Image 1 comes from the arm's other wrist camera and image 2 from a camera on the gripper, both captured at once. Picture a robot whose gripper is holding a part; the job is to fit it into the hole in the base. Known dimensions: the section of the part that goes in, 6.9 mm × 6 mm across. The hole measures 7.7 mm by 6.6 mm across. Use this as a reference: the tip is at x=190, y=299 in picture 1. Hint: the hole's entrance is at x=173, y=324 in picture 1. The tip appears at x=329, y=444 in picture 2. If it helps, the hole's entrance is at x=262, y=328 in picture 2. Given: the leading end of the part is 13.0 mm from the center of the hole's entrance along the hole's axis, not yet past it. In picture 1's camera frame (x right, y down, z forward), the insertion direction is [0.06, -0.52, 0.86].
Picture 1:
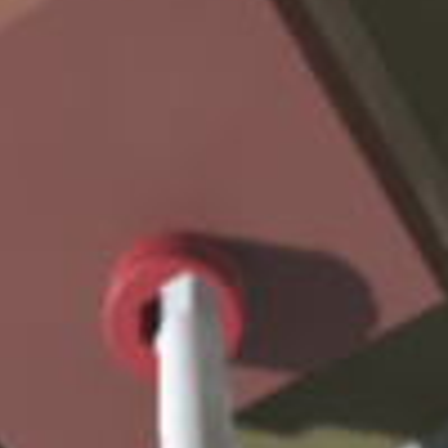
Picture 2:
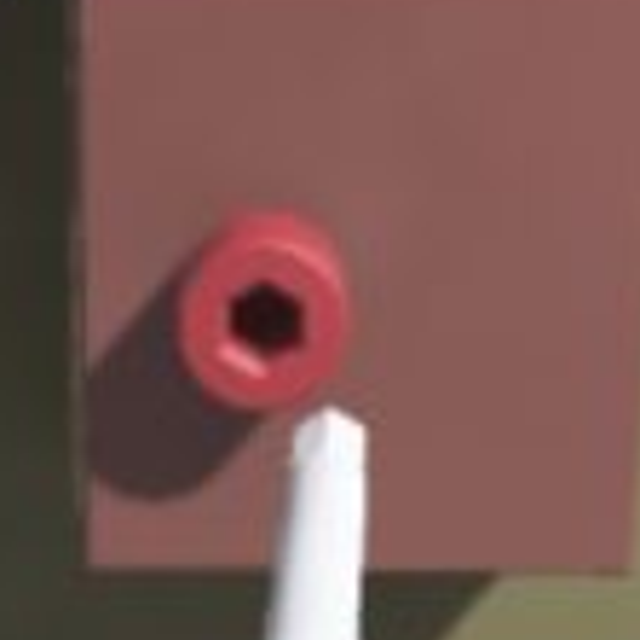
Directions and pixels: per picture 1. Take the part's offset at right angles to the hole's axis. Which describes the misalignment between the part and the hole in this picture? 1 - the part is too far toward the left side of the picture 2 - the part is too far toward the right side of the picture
2
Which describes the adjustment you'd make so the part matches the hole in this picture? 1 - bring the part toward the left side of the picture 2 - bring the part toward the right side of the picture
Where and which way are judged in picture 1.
1
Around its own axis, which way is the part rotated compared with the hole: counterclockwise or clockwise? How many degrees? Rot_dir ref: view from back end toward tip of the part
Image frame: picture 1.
1° counterclockwise
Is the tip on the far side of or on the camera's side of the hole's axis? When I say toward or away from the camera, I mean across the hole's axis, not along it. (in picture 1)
camera's side
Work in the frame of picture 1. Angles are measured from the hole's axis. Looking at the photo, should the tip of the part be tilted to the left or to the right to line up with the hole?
To the right.
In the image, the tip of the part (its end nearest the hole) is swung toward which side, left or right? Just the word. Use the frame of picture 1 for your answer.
left
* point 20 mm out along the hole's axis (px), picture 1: x=165, y=397
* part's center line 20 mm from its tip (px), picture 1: x=194, y=382
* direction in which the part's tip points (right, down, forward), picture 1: [-0.01, -0.55, 0.84]
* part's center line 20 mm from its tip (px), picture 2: x=320, y=532
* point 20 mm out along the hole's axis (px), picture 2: x=264, y=398
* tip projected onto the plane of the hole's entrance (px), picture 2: x=325, y=397
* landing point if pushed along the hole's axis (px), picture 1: x=194, y=254
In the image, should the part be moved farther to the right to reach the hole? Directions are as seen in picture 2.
No
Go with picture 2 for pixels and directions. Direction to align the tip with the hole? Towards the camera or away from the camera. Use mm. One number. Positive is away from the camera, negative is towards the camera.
-7.1
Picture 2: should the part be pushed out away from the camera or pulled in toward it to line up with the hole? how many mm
pulled in toward the camera, 7.1 mm
